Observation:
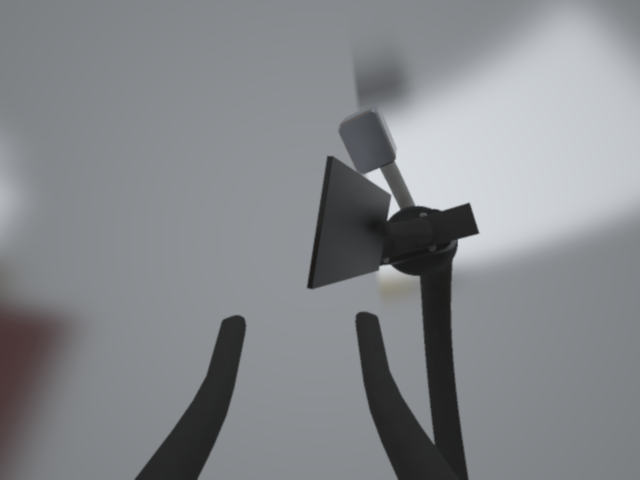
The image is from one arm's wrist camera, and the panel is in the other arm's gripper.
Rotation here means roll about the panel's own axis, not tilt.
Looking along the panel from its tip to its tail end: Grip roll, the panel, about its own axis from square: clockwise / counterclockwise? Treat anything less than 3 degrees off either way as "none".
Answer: clockwise
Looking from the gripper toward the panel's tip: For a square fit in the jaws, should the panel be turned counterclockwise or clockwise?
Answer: clockwise
